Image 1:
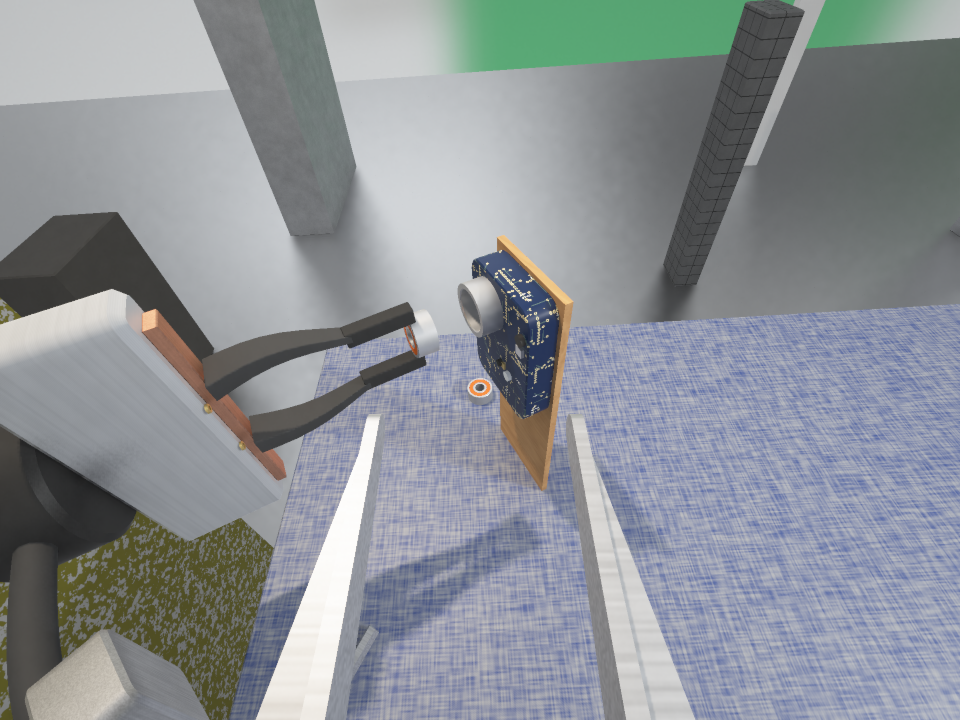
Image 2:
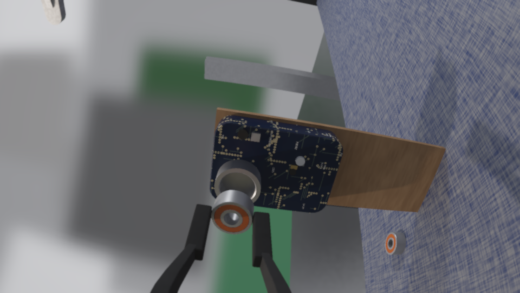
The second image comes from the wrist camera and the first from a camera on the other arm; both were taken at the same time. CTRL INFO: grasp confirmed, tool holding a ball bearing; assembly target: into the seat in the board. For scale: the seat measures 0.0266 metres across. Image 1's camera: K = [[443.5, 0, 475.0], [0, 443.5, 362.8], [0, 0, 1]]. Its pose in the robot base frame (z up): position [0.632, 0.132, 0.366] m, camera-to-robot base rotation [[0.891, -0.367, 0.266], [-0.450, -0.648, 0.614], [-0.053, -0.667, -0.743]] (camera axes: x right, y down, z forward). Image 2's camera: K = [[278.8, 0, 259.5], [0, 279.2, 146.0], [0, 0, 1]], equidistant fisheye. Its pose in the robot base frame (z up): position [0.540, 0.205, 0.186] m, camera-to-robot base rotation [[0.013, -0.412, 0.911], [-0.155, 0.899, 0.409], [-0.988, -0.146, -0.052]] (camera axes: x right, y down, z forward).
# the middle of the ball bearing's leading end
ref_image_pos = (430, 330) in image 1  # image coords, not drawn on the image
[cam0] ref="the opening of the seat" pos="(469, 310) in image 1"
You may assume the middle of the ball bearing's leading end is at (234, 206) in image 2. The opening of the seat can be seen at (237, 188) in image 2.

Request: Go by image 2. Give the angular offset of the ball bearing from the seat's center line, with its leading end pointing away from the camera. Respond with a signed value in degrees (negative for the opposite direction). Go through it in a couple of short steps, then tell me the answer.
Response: Leading end at (234, 206)
10 mm back along its center line: (232, 216)
If it were straight, that would be at (232, 216)
The difference has a component of 0.0 px towards the camera
At about 1.25 px/mm, that's 0.0 / 1.25 = 0.0 mm
Its back end leans asin(0.0 / 10) = 0° that way
Answer: 0

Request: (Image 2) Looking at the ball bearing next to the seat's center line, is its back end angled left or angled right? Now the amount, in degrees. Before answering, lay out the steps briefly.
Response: Leading end at (234, 206)
10 mm back along its center line: (232, 216)
If it were straight, that would be at (232, 216)
The difference has a component of 0.8 px left
At about 1.62 px/mm, that's 0.8 / 1.62 = 0.5 mm
Its back end leans asin(0.5 / 10) = 3° that way, so its leading end points right
Answer: Left, 3°

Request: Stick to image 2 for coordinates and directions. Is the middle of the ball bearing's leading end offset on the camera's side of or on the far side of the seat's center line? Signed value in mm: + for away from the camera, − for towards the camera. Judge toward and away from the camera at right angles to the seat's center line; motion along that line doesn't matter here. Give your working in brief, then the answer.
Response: Image 2: leading end at (234, 206), seat at (237, 188)
Image 1: leading end at (430, 330), seat at (469, 310)
Let g be the gap along the axis, d the offset away from image 2's camera, and s the offset to the right in image 2
s ≈ -0.2 mm
In image 2 it looks 11.9 mm out along the axis: 0.55 g + 0.83 d = 11.9
In image 1 it looks 25.2 mm out along the axis: 0.96 g + 0.21 d + 0.21 s = 25.2
Solving: g = 27.1 mm, d = -3.6 mm
Answer: -3.6
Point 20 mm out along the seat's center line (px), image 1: (439, 322)
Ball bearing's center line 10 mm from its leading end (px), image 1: (414, 335)
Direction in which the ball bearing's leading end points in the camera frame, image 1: [0.89, -0.34, 0.30]
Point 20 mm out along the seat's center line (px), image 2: (234, 204)
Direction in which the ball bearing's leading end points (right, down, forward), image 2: [0.06, -0.40, 0.91]
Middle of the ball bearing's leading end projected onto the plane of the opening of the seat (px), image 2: (237, 184)
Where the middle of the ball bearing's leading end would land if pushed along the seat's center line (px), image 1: (472, 314)
